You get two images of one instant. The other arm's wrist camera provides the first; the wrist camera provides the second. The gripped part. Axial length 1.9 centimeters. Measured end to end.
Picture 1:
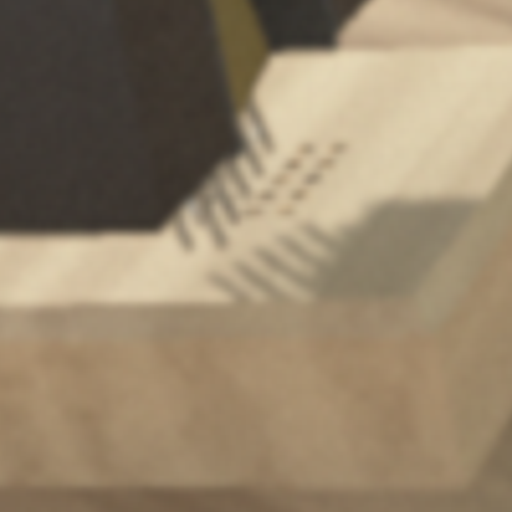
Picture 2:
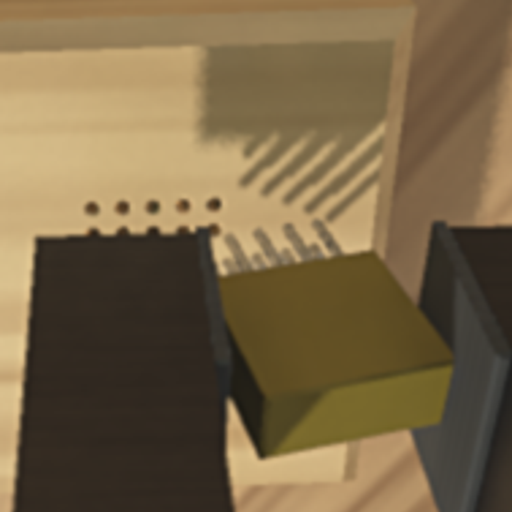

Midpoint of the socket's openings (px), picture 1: (296, 178)
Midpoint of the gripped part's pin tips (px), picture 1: (230, 199)
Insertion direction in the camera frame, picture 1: [0.17, 0.93, 0.32]
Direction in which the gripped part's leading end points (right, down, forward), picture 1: [0.28, 0.82, 0.50]
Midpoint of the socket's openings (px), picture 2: (153, 219)
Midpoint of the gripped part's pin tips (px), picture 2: (257, 245)
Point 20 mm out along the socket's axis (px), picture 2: (167, 381)
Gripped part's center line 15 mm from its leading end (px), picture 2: (332, 368)
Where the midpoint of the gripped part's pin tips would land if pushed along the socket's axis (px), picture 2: (253, 227)
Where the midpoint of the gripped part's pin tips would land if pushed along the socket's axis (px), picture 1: (237, 232)
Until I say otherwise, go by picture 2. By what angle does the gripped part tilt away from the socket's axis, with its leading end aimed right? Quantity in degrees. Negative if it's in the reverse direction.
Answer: -13
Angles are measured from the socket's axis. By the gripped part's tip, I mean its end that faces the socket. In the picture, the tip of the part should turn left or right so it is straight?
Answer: right
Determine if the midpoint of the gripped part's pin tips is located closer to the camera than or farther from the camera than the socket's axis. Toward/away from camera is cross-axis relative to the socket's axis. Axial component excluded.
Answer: Farther
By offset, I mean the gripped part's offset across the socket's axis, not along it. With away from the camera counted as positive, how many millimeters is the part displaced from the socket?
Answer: 2 mm
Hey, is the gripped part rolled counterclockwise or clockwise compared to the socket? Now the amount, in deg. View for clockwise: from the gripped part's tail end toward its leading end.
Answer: Clockwise, 1 deg
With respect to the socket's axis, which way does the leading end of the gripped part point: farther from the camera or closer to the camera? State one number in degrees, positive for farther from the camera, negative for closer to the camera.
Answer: -5
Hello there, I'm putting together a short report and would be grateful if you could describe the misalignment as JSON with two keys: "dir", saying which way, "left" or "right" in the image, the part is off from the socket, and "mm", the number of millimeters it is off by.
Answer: {"dir": "right", "mm": 8}
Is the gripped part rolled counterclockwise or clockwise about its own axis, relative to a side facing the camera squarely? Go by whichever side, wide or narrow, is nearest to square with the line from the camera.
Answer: Clockwise
